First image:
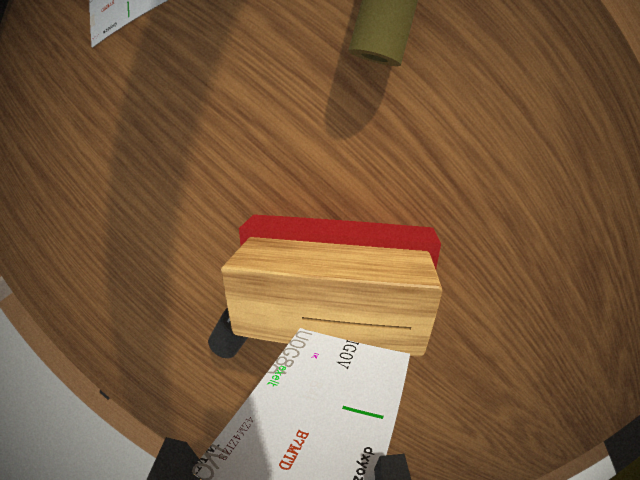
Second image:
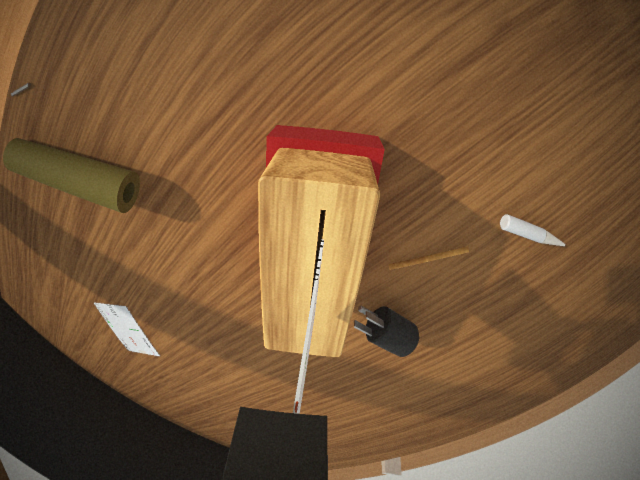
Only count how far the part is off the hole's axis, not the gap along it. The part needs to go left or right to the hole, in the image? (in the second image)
Left
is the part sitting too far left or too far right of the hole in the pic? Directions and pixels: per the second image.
too far right
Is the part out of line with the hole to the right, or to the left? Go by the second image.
right
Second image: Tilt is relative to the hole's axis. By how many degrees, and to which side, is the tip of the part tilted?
3° to the right
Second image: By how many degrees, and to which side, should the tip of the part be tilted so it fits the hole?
3° to the left
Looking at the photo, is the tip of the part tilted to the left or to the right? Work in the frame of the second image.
To the right.
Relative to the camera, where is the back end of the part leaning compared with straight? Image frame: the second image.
Away from the camera
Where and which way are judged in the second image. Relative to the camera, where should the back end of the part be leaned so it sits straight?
Toward the camera
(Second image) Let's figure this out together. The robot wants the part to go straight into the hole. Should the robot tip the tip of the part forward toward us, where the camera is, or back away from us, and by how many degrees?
Back away from us, 12 degrees.
